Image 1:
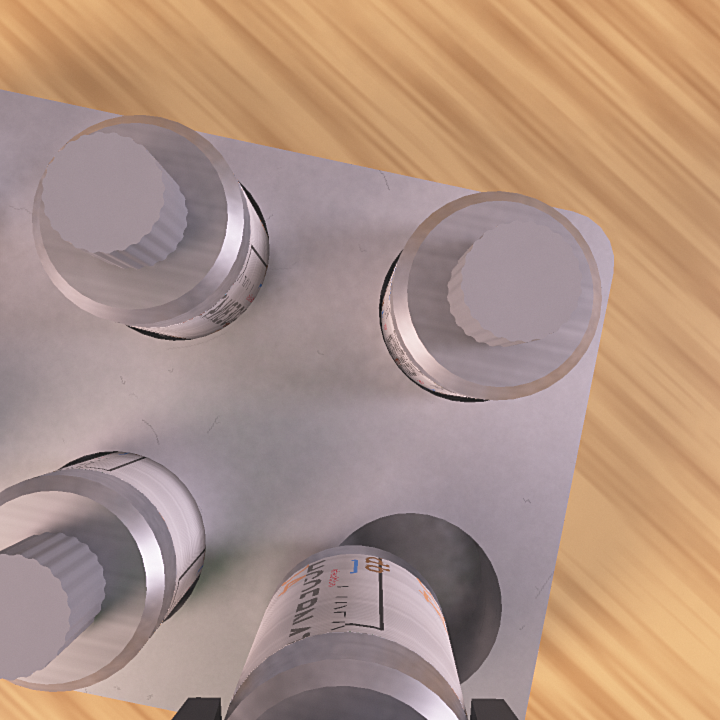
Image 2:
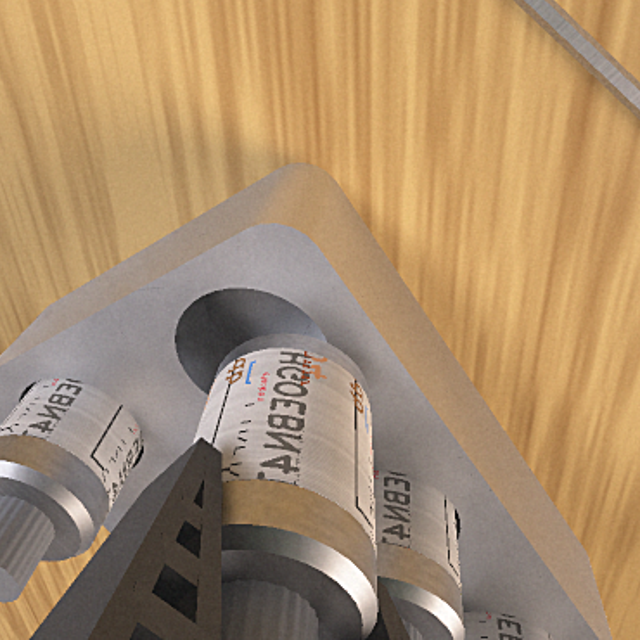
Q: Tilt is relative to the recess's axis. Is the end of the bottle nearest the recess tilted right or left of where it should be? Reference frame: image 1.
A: right
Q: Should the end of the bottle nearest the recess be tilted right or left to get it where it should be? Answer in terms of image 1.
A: left
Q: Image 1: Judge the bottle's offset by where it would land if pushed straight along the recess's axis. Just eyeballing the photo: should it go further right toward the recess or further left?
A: It should go further right.
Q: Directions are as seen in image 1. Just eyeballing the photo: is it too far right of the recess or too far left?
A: It's too far left.
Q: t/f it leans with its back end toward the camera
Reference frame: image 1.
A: false
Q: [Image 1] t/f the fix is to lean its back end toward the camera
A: true
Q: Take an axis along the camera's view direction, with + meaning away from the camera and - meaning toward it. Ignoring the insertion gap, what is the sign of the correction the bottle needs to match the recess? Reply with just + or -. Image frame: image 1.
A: -
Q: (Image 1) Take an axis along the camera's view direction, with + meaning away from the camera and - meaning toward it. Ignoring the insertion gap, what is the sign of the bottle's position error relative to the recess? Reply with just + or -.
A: +
